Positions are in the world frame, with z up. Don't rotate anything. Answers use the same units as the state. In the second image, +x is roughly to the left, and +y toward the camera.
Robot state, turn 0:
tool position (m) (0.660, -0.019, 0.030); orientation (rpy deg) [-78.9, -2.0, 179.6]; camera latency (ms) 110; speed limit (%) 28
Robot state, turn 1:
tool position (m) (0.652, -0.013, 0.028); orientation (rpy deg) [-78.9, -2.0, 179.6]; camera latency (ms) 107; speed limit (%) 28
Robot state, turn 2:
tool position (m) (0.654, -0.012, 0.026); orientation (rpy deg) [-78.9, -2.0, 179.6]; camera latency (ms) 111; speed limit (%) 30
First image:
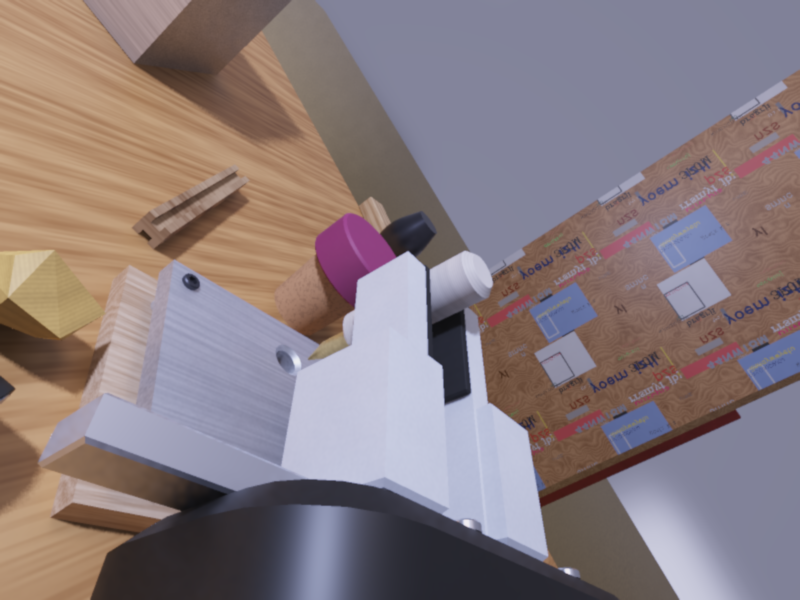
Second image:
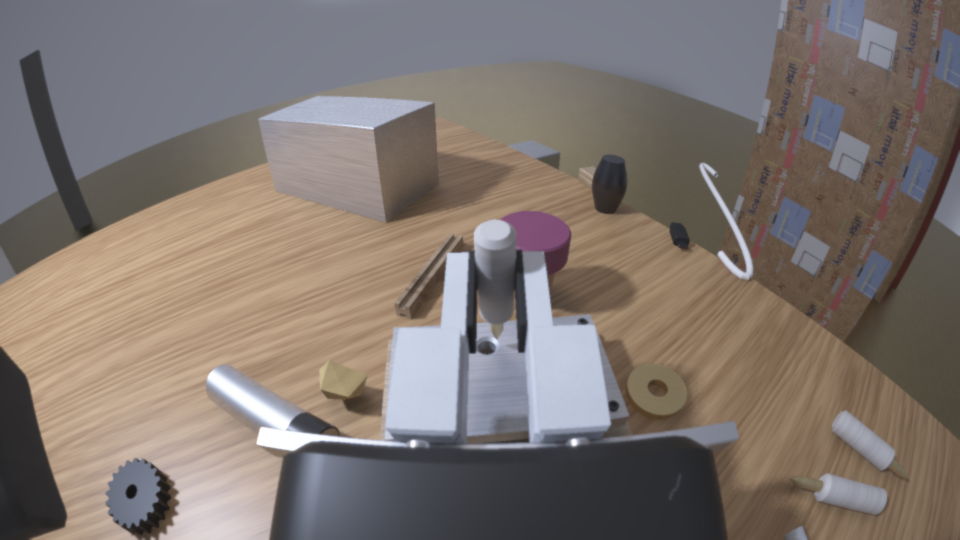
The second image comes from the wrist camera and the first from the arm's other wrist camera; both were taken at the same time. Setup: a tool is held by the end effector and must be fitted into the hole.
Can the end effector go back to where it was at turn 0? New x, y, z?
(0.660, -0.019, 0.030)
